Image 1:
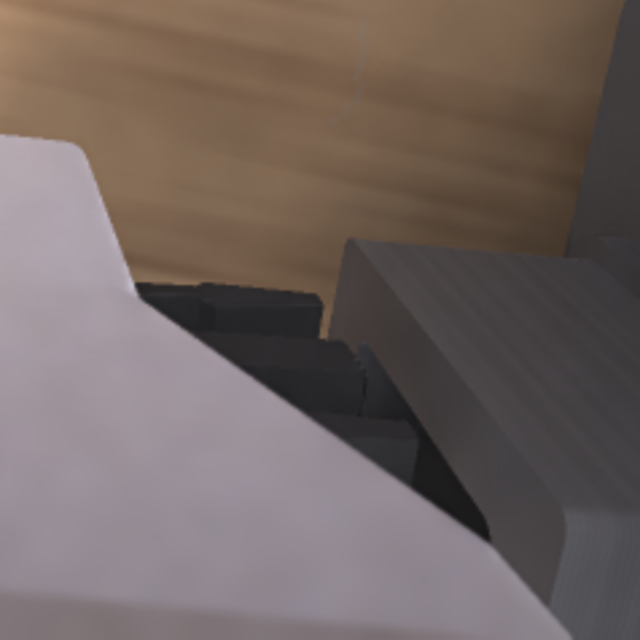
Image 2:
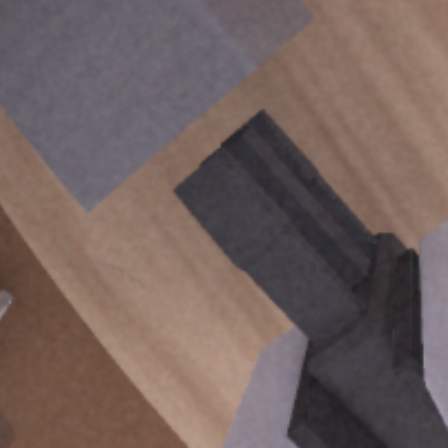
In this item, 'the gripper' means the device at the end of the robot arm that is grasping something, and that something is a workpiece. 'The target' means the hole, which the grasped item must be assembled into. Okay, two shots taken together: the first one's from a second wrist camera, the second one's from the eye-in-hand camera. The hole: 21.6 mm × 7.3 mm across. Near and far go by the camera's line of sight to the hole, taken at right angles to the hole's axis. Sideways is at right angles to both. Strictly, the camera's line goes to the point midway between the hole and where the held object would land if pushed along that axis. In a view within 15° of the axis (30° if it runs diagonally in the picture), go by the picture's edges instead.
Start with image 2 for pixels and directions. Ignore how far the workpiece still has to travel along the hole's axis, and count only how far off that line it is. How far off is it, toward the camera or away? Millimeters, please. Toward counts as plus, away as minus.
-3.4 mm
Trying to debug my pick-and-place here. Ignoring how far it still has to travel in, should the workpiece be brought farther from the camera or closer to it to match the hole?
Closer
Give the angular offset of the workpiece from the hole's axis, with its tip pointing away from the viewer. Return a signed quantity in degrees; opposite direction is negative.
+2
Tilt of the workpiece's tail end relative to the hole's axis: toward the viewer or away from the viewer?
toward
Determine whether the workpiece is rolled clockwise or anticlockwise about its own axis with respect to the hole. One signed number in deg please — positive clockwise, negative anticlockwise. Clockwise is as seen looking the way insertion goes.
-1
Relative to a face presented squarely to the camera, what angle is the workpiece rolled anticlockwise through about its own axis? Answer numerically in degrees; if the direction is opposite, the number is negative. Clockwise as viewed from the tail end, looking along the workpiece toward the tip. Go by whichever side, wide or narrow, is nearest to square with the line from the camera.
+22
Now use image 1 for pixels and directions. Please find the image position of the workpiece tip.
(354, 394)
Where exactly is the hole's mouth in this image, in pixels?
(408, 466)
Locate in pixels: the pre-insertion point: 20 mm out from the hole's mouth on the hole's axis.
(124, 442)
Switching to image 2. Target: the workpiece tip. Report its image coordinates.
(221, 145)
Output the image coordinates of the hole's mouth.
(218, 99)
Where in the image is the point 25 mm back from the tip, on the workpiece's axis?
(385, 327)
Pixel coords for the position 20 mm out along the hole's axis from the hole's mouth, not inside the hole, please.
(355, 255)
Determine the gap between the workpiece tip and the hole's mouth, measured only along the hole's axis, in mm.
3.7 mm
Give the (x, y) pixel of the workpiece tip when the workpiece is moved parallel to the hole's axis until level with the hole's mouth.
(197, 116)
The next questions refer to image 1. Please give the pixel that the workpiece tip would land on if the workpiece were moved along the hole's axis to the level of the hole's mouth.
(404, 399)
